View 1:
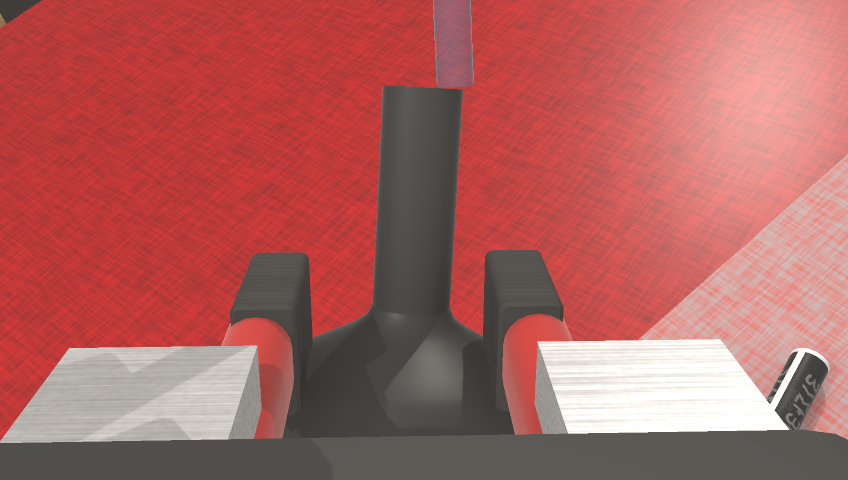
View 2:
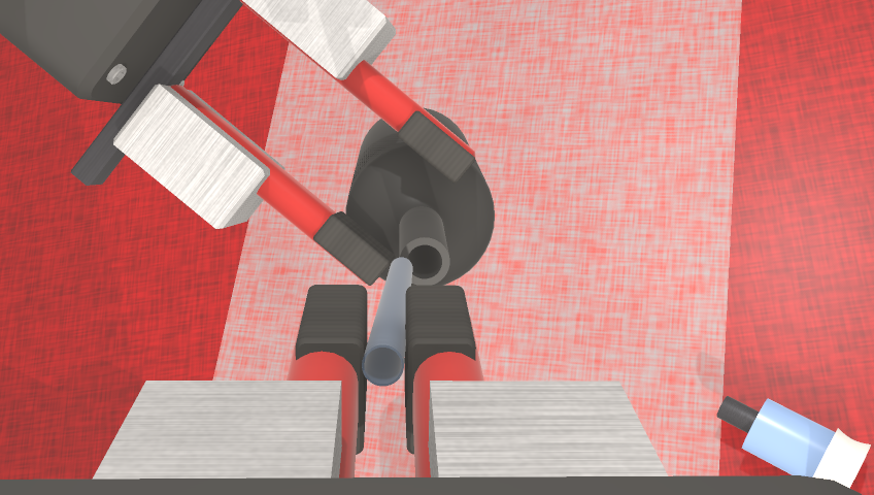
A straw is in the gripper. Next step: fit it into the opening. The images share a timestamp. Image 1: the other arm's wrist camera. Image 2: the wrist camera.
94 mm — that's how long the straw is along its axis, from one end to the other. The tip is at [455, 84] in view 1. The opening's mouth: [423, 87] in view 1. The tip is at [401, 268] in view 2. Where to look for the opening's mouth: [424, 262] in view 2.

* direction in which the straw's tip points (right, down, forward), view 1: [0.05, 0.96, 0.29]
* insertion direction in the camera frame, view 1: [-0.06, 0.99, 0.16]
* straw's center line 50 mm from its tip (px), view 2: [394, 305]
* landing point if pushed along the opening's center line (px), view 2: [401, 267]
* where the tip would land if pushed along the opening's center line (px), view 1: [455, 89]
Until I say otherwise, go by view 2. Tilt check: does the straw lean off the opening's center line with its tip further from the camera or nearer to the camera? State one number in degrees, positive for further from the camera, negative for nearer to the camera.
9
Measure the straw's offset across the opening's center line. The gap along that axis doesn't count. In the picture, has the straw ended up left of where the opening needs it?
Yes
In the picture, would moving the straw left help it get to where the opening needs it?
No
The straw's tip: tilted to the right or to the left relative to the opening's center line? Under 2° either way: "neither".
neither
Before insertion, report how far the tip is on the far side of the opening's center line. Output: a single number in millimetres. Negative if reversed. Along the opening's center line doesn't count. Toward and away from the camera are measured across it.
1
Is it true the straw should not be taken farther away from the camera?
Yes
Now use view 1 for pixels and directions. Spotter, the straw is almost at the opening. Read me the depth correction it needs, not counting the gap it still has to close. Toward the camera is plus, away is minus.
-3 mm
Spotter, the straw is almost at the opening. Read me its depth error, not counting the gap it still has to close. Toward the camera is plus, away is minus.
+3 mm
